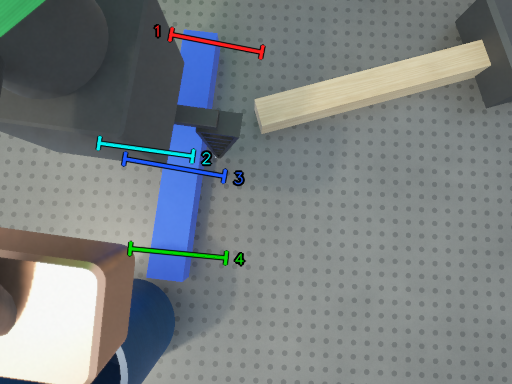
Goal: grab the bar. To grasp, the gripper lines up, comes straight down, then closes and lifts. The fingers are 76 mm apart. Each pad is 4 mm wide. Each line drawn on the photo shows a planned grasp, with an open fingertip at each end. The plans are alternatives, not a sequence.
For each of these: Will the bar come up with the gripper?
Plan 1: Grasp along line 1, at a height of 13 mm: Yes
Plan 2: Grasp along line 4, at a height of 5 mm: Yes
